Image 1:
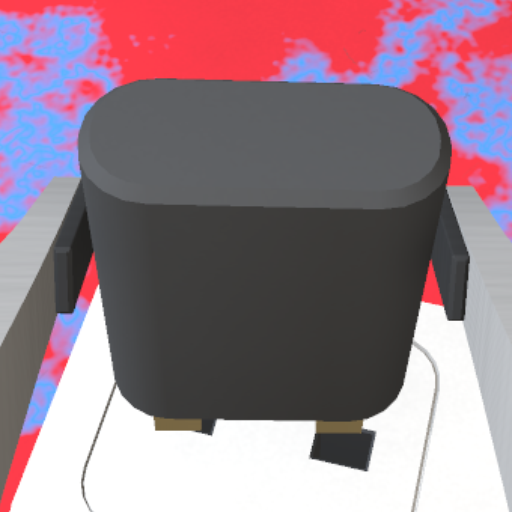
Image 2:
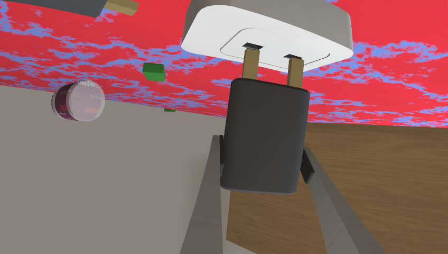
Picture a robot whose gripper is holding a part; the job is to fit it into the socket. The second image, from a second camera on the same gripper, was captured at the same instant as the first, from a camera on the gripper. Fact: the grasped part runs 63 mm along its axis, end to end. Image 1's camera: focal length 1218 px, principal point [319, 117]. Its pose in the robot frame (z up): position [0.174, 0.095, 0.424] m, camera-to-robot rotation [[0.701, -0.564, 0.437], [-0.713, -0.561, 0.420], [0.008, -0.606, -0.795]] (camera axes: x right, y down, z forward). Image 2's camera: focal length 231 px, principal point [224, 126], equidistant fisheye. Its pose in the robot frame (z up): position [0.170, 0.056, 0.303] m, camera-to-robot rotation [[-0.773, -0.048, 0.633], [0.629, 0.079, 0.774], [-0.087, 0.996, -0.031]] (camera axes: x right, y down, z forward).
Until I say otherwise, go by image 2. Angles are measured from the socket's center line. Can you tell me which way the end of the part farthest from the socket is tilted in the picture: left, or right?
Left
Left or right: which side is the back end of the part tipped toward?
Left
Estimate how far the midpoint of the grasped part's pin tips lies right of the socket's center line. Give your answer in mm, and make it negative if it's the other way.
0.7
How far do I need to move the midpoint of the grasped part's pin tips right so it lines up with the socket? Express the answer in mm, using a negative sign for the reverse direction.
-0.7
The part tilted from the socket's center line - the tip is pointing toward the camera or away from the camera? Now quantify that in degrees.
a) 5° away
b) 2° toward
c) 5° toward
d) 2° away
b
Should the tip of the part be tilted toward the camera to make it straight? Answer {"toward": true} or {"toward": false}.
{"toward": false}
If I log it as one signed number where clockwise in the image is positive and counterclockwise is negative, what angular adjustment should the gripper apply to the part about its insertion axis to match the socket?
14°
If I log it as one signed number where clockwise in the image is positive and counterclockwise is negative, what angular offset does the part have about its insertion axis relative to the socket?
-14°
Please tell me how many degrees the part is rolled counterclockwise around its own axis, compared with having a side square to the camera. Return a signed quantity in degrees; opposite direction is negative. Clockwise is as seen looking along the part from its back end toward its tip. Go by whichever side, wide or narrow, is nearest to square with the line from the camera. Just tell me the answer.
-16
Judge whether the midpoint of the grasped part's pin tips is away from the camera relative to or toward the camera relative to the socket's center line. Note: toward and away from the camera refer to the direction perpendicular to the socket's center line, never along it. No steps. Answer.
Away
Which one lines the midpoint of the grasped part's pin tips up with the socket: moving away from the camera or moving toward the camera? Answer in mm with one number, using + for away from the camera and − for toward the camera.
-0.9
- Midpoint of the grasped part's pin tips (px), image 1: [258, 420]
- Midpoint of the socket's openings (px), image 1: [265, 427]
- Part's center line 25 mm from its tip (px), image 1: [261, 328]
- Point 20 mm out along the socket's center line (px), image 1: [261, 362]
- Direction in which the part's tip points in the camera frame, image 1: [-0.05, 0.64, 0.77]
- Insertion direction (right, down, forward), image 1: [-0.01, 0.61, 0.80]
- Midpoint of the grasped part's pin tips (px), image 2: [275, 54]
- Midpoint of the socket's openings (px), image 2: [273, 52]
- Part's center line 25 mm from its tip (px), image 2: [269, 106]
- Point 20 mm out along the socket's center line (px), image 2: [271, 93]
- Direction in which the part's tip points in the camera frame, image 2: [0.13, -0.99, -0.01]
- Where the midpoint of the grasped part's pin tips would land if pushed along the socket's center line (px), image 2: [275, 52]
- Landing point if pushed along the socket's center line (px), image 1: [259, 422]
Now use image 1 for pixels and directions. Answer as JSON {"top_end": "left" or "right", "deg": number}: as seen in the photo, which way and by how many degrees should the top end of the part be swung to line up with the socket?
{"top_end": "left", "deg": 3}
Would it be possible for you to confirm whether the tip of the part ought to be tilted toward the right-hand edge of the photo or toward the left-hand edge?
It ought to be tilted toward the right-hand edge.
